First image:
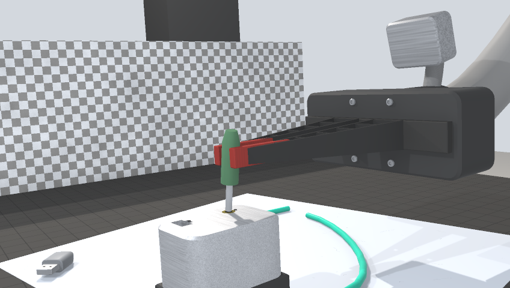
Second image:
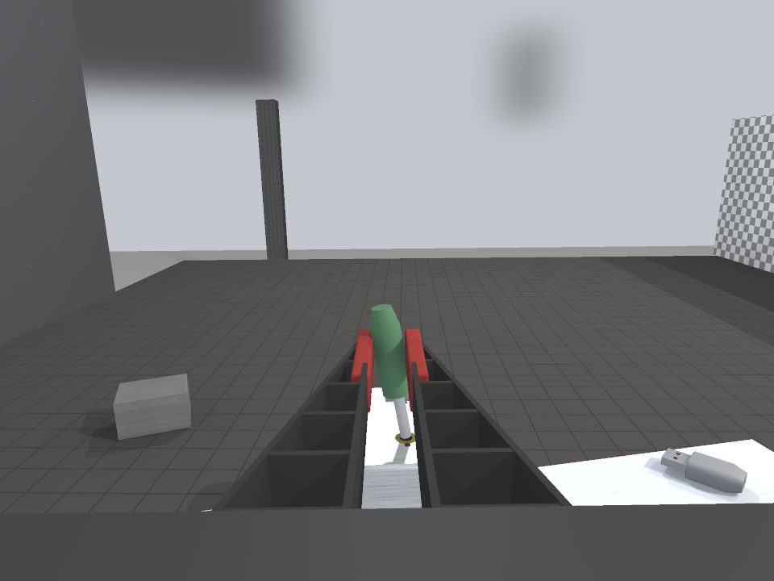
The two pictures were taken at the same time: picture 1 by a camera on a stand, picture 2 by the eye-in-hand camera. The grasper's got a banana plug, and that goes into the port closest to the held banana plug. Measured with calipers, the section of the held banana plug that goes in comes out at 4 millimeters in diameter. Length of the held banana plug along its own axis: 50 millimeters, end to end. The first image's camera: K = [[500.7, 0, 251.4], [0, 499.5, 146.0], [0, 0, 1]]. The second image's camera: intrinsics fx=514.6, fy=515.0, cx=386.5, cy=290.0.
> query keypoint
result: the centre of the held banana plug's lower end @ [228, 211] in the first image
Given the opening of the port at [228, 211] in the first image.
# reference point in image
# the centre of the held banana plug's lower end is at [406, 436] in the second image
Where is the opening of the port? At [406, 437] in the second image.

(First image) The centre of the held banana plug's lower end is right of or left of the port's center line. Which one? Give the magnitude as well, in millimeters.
0.0 mm
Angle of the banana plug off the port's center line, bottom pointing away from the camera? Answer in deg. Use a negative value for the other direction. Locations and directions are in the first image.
8
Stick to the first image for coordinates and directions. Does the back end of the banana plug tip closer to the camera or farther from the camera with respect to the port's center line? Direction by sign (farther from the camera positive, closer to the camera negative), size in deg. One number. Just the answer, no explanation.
-8
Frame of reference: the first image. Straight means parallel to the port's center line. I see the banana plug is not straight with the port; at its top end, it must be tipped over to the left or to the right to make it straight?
It must be tipped to the left.
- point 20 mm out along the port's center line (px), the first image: [226, 178]
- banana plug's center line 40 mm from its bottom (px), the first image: [230, 146]
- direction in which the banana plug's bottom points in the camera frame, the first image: [-0.05, 0.96, 0.26]
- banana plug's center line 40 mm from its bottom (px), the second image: [386, 334]
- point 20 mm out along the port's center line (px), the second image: [405, 387]
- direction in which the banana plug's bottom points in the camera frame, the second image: [0.18, 0.95, 0.24]
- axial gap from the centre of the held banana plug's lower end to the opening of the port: 0.4 mm
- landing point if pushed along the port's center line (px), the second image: [406, 437]
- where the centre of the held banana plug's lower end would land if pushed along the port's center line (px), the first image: [228, 211]
